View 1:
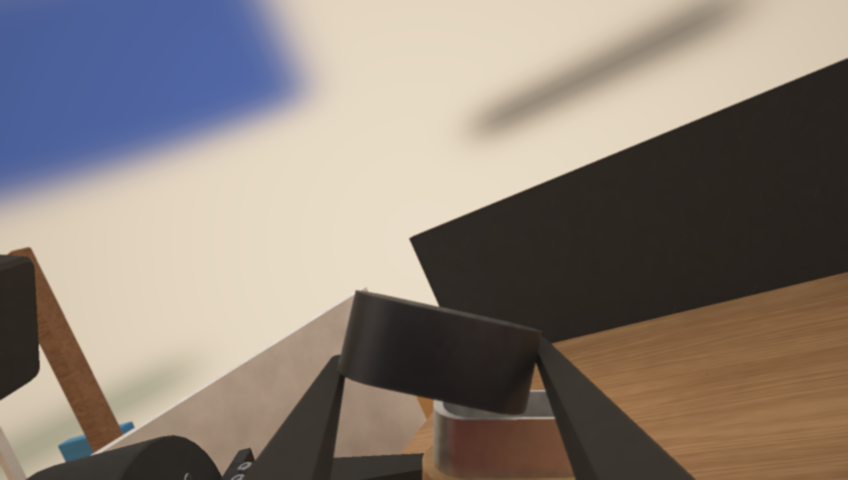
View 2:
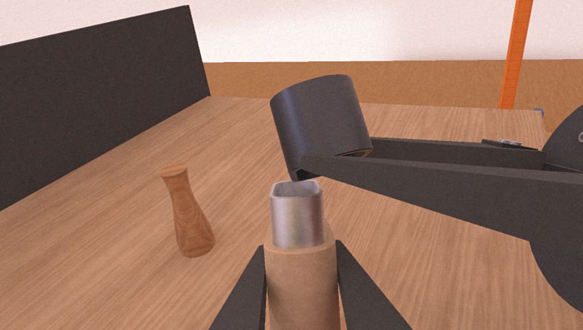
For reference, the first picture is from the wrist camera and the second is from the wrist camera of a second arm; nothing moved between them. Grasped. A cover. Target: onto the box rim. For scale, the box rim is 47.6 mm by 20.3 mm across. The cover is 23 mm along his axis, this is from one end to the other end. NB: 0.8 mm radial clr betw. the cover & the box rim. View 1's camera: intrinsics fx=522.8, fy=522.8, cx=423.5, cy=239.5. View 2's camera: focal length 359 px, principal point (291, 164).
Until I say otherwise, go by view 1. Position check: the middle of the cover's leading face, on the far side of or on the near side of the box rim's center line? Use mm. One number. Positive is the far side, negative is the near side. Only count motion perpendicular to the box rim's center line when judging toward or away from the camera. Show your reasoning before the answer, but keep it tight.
View 1: leading end at (431, 389), box rim at (511, 403)
View 2: leading end at (327, 168), box rim at (295, 187)
Let g be the gap along the axis, d the offset away from view 1's camera, and s the offset to the right in view 1
s ≈ -23.4 mm
In view 1 it looks 2.4 mm out along the axis: 0.91 g + 0.41 d + 0.03 s = 2.4
In view 2 it looks 11.5 mm across the axis (right is positive): -0.99 d + 0.11 s = 11.5
Solving: g = 9.8 mm, d = -14.2 mm
=> -14.2
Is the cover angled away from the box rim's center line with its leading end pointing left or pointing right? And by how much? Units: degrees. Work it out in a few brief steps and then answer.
Leading end at (431, 389)
20 mm back along its center line: (446, 319)
If it were straight, that would be at (431, 320)
The difference has a component of 13.9 px right
At about 3.56 px/mm, that's 13.9 / 3.56 = 3.9 mm
Its rear end leans asin(3.9 / 20) = 11° that way, so its leading end points left
=> Left, 11°
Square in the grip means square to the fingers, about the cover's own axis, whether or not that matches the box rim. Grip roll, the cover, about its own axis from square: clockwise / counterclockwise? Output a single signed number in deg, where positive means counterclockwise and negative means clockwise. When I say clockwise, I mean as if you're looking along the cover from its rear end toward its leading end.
3
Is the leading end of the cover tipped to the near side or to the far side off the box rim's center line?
Near side
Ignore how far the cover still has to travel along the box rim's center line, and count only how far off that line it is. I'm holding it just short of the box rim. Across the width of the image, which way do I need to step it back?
To the right.
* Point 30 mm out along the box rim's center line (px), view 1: (513, 308)
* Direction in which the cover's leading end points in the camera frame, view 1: [-0.21, 0.97, -0.08]
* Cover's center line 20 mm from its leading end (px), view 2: (311, 113)
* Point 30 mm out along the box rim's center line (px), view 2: (290, 114)
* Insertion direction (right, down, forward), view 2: [0.07, 0.99, 0.09]
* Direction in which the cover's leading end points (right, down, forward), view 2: [0.26, 0.96, -0.13]
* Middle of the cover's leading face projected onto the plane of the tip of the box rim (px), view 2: (329, 196)
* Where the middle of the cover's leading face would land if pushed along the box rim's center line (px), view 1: (430, 422)
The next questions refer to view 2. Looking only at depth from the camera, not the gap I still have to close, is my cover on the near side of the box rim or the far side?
It's on the near side.
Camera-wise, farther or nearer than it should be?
Nearer
